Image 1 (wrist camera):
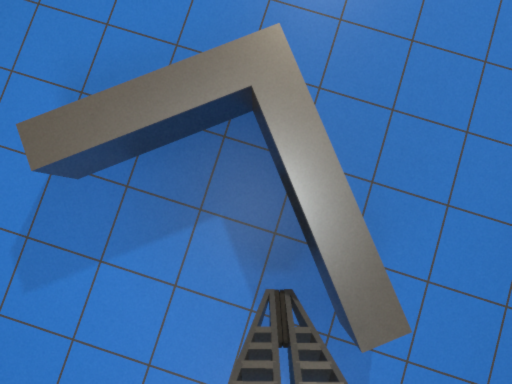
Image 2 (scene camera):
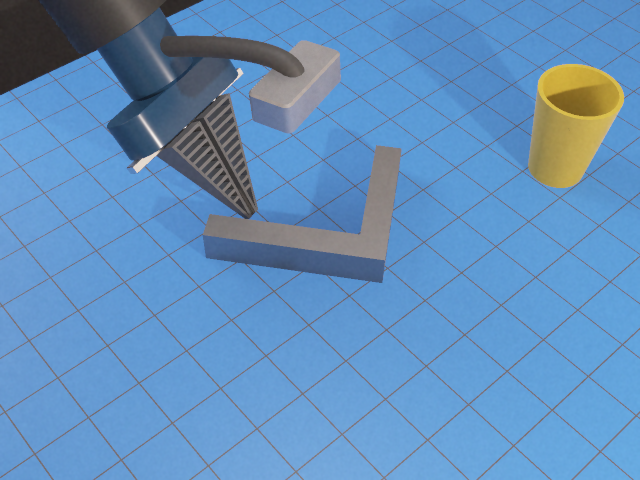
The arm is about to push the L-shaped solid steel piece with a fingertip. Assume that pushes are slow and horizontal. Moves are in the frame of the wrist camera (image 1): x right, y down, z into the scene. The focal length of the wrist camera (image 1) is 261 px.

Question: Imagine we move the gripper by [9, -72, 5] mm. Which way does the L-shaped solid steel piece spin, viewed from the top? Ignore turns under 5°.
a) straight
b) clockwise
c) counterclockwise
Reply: c

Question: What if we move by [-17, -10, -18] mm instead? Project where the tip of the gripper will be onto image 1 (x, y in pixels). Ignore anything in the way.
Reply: [238, 282]

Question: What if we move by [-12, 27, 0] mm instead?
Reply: [253, 352]
